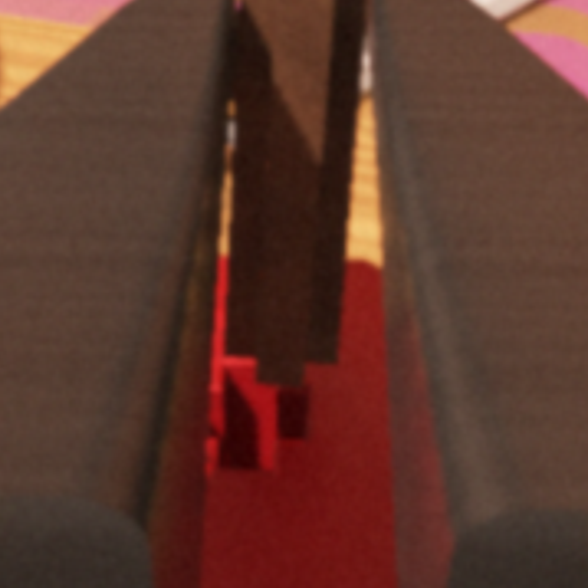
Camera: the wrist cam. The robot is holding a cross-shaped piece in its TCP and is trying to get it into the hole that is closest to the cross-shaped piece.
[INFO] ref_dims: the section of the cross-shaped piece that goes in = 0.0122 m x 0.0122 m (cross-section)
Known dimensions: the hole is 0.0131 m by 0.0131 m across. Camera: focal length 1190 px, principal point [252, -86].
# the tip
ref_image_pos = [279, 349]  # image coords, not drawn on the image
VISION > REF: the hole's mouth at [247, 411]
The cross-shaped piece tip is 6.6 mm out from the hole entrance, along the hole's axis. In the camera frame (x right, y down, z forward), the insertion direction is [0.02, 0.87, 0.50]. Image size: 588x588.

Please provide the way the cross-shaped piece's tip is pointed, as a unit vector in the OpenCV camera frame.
[-0.05, 0.93, 0.35]

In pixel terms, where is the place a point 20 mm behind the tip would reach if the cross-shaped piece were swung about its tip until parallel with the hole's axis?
[278, 209]

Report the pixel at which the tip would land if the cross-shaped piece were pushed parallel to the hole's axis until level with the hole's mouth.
[279, 390]

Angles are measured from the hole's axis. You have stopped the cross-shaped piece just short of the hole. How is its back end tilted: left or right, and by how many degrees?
Right, 4°

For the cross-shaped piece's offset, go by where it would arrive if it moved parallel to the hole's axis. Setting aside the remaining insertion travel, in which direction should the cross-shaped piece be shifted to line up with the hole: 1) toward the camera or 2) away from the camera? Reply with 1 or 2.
1

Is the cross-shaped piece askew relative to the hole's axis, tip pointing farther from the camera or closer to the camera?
Closer
